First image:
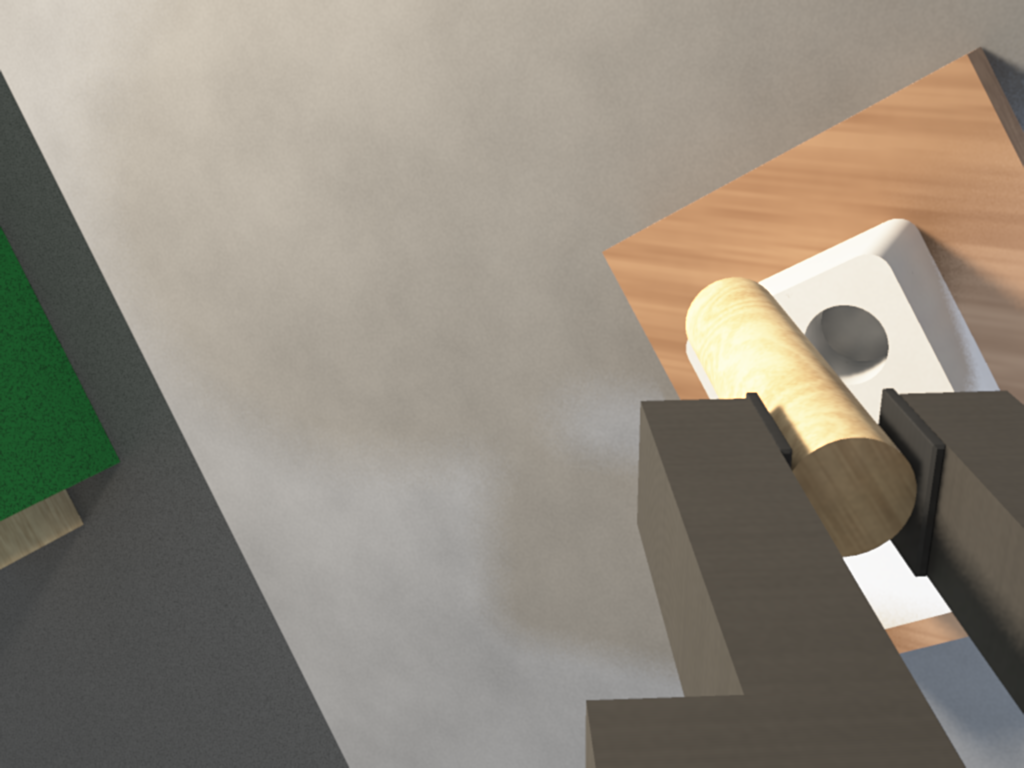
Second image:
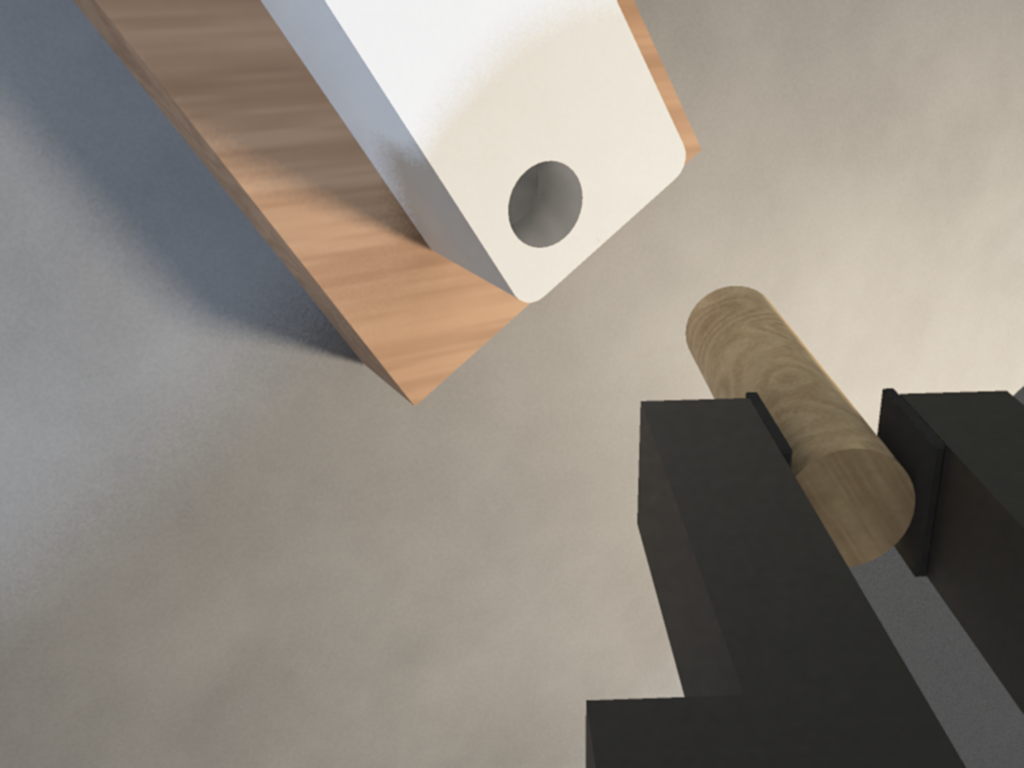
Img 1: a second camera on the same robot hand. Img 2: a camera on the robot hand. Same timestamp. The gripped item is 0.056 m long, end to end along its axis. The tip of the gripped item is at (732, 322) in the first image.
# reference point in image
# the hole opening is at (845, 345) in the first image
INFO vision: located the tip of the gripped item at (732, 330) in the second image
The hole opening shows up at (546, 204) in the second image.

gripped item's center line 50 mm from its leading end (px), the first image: (830, 471)
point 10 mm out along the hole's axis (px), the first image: (833, 361)
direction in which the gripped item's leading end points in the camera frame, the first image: [-0.03, -0.38, 0.92]
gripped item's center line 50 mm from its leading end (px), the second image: (829, 481)
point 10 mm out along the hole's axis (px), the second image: (579, 218)
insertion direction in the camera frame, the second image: [-0.51, -0.35, 0.79]
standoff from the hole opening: 3.61 cm
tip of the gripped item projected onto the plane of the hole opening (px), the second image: (597, 267)
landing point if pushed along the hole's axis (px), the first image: (790, 268)
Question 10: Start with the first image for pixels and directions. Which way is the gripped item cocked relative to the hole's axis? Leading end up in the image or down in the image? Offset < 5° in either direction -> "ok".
ok
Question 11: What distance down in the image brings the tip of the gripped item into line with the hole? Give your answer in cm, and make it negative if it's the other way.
+1.28
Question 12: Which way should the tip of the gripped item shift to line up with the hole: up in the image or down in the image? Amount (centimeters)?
down, 1.28 cm
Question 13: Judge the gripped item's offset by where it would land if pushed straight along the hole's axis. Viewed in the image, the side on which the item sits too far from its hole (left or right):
Left
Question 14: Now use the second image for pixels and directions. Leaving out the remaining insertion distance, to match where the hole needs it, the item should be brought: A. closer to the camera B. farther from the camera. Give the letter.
A
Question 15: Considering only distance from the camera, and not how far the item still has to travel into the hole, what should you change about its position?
Move it closer to the camera
